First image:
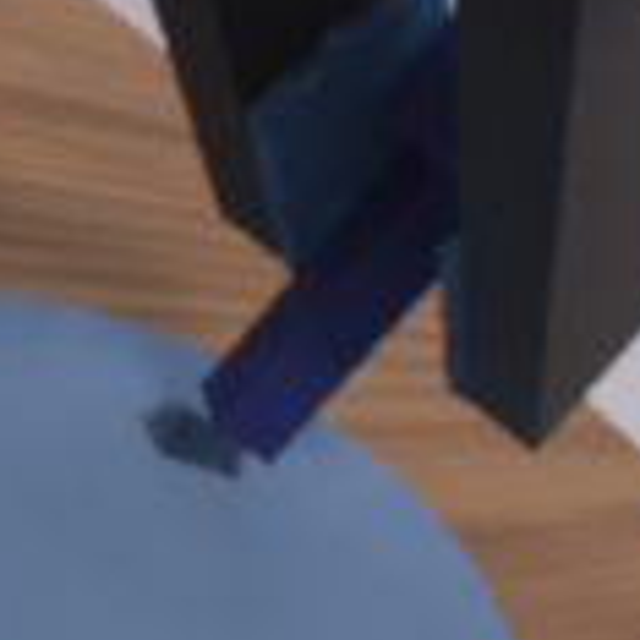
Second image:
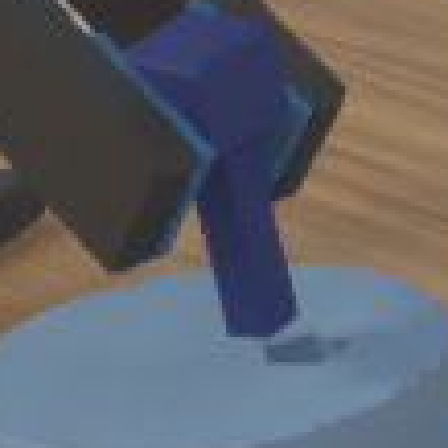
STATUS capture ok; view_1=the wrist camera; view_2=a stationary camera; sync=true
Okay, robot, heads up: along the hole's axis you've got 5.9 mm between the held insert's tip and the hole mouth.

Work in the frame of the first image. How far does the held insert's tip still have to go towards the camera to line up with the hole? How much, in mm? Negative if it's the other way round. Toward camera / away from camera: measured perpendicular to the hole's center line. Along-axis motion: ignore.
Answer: -4.5
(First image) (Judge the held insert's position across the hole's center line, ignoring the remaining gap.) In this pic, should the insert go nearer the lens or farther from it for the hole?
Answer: Farther
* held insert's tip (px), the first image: (243, 423)
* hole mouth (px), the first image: (193, 436)
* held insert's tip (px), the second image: (261, 320)
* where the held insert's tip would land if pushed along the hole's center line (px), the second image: (267, 357)
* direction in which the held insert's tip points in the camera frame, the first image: [-0.66, 0.63, 0.41]
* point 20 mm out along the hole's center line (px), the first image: (282, 270)
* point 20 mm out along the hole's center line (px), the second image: (286, 221)
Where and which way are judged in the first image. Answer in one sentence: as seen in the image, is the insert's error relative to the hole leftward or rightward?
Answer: Its error is rightward.
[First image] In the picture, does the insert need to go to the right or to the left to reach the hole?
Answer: It needs to go to the left.
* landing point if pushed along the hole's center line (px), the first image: (217, 471)
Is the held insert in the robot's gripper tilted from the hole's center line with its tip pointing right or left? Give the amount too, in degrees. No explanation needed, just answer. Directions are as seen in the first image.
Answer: 11° left
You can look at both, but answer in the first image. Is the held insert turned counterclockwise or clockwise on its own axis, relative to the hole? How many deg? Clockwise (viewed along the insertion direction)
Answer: 11° clockwise
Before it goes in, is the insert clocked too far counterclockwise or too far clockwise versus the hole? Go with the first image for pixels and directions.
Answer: clockwise
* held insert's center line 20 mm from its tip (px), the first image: (375, 274)
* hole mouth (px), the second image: (304, 347)
